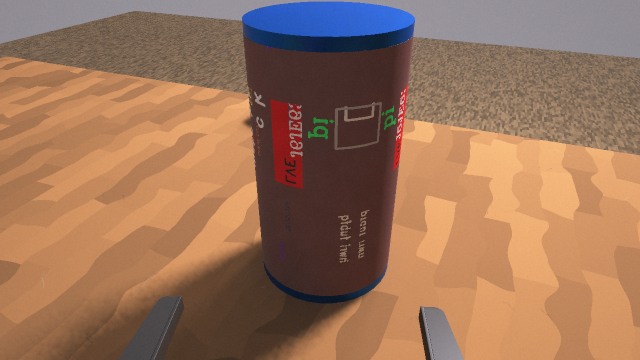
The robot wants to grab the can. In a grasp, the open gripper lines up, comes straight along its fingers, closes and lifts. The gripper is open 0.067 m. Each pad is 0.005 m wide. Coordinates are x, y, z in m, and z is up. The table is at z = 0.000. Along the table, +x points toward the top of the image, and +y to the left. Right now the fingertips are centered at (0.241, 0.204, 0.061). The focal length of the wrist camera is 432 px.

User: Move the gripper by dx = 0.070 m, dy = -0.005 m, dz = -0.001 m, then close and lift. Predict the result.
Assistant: A finger catches its edge, and pushes it aside.

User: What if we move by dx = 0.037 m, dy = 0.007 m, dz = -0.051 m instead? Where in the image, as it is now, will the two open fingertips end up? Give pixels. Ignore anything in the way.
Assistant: (210, 319) and (370, 326)

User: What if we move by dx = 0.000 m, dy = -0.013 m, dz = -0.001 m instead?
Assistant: (227, 303) and (463, 313)
